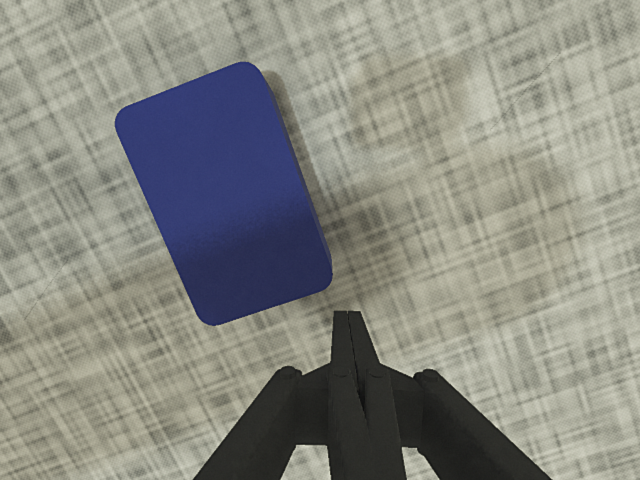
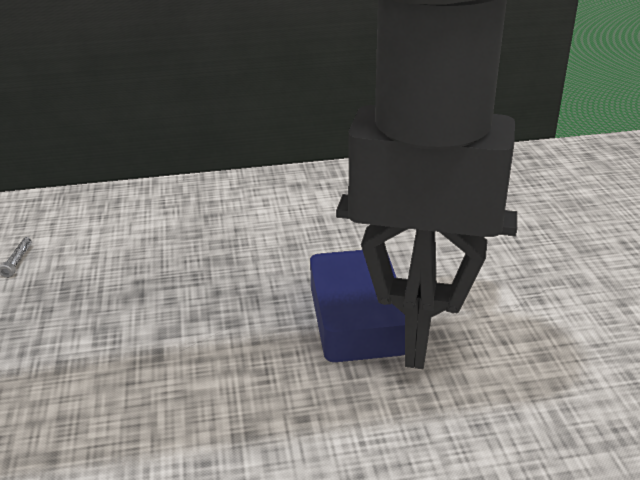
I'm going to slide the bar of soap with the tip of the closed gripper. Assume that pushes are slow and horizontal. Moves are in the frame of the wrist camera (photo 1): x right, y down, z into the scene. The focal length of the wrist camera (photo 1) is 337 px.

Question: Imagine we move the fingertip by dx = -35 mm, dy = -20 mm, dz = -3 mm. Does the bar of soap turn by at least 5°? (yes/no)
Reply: yes
